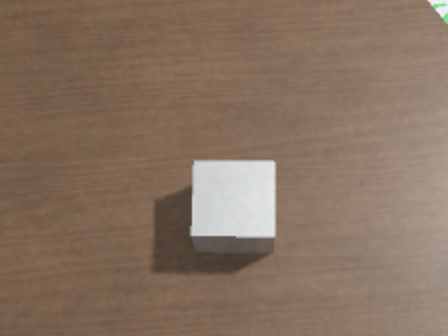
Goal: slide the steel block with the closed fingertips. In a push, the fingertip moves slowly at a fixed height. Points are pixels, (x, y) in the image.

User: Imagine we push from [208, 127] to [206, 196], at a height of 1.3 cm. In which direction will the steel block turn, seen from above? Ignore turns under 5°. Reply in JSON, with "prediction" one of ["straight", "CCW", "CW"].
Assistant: {"prediction": "CCW"}
